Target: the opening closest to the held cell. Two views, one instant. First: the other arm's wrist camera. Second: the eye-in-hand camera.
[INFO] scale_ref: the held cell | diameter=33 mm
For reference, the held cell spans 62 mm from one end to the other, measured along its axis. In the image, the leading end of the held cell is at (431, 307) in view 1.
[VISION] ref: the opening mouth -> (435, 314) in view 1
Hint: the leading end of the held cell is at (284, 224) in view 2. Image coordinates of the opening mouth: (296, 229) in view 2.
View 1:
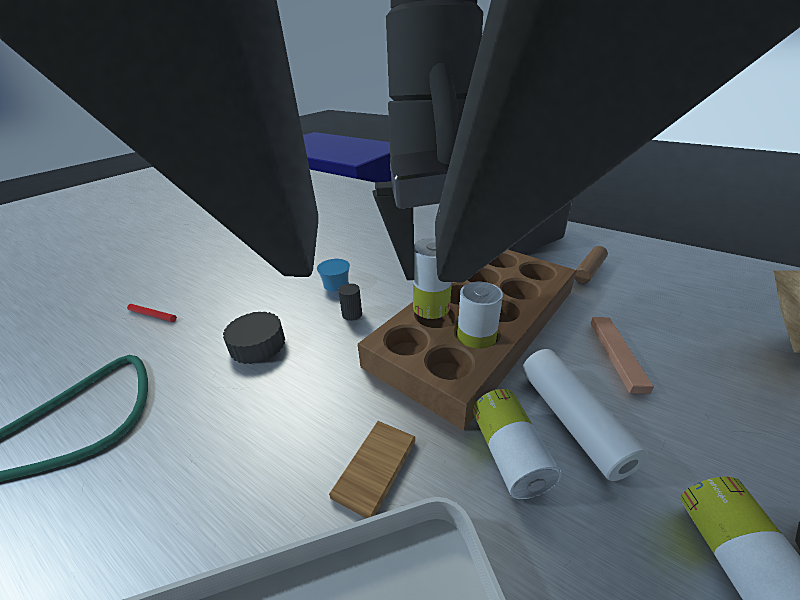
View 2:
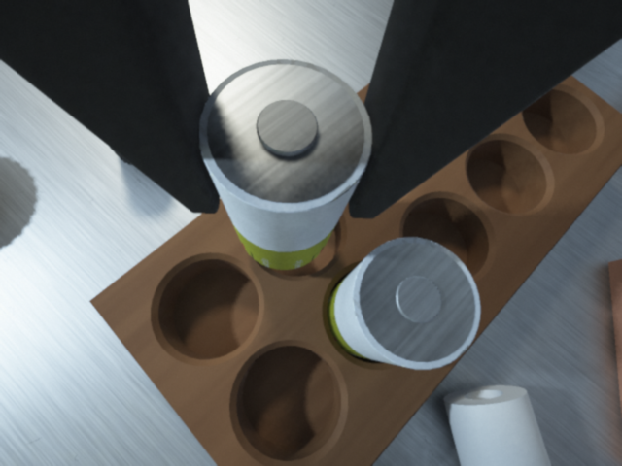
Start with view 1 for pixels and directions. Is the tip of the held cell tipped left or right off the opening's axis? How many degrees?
1° left

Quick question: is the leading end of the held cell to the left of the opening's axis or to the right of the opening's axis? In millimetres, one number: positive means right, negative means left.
-4.3

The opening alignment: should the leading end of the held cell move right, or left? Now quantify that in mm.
4.3 mm right

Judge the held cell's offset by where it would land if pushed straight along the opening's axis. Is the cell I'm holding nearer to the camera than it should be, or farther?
It's nearer than it should be.

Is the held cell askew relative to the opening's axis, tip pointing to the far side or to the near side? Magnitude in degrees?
1° to the far side

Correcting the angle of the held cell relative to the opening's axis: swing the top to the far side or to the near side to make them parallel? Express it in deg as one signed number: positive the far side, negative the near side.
1
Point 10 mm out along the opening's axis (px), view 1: (436, 305)
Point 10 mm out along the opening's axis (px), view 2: (297, 221)
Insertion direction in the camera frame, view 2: [-0.07, 0.30, 0.95]
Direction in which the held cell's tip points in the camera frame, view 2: [-0.08, 0.27, 0.96]
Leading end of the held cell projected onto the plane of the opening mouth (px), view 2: (284, 232)
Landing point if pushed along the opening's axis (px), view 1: (431, 315)

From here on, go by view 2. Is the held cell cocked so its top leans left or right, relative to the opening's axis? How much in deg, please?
1° right

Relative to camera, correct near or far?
Far

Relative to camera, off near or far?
Near
